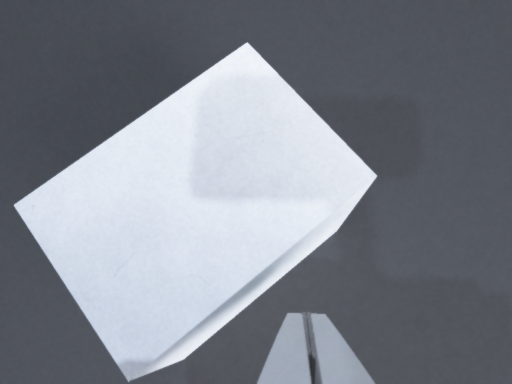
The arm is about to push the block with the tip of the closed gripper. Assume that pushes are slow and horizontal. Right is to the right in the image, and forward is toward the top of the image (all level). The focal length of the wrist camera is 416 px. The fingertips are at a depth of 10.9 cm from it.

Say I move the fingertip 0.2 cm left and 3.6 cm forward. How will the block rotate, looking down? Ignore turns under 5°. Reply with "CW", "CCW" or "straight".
CCW

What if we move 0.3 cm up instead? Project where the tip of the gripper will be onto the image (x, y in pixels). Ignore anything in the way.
(305, 332)

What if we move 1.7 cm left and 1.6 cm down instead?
(244, 331)

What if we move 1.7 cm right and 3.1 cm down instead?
(347, 330)

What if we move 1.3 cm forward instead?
(303, 281)

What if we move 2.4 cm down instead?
(298, 331)
